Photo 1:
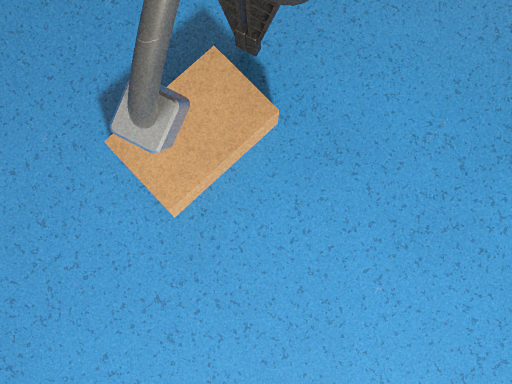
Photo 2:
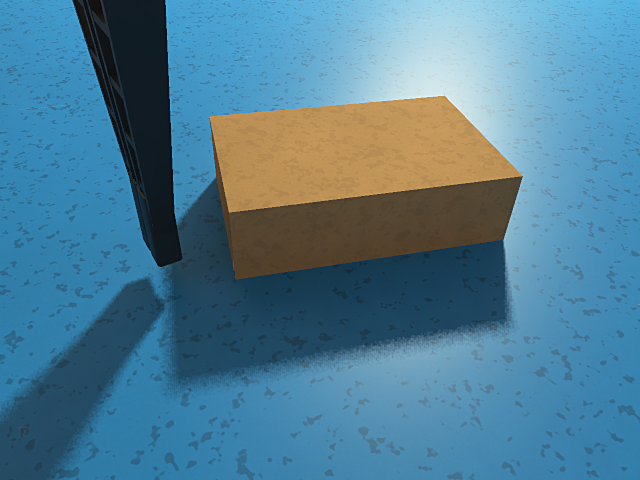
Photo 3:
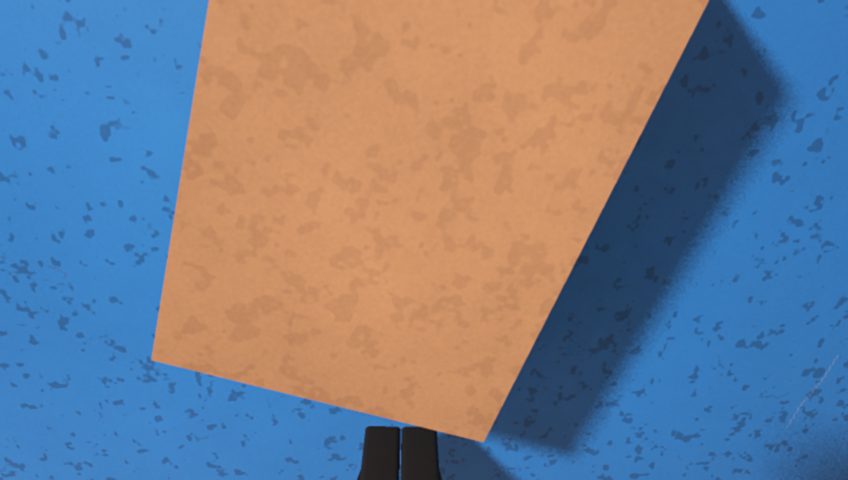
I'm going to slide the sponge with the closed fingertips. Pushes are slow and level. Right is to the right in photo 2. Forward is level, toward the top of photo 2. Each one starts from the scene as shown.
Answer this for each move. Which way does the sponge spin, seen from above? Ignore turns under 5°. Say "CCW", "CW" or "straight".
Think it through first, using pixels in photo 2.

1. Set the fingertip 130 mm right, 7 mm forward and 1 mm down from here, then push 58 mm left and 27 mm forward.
Center of mass: (352, 176)
Path: (560, 244) to (381, 195)
Looking along the push, its line passes 2 mm right of the center of mass.
The fingertip meets that side 51° from head-on, so it slides along it, and the force ends up right of the center of mass.
That turns it counterclockwise.
Answer: CCW

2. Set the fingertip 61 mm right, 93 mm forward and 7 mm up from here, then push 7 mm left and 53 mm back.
Center of mass: (352, 176)
Path: (345, 104) to (331, 167)
Looking along the push, its line passes 8 mm right of the center of mass.
Pushing on the right turns it counterclockwise.
Answer: CCW

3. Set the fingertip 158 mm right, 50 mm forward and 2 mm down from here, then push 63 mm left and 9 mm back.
Center of mass: (352, 176)
Path: (594, 178) to (437, 188)
Looking along the push, its line passes 1 mm left of the center of mass.
That leaves almost no lever to turn it.
Answer: straight

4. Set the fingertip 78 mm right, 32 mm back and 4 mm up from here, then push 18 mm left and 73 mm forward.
Center of mass: (352, 176)
Path: (424, 318) to (346, 172)
Looking along the push, its line passes 1 mm left of the center of mass.
That leaves almost no lever to turn it.
Answer: straight

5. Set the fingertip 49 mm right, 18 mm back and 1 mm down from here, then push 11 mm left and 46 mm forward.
Center of mass: (352, 176)
Path: (315, 295) to (285, 204)
Looking along the push, its line passes 26 mm left of the center of mass.
Pushing on the left turns it clockwise.
Answer: CW

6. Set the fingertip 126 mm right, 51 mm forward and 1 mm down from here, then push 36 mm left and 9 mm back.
Center of mass: (352, 176)
Path: (512, 172) to (425, 183)
Looking along the push, its line passes 2 mm left of the center of mass.
That leaves almost no lever to turn it.
Answer: straight
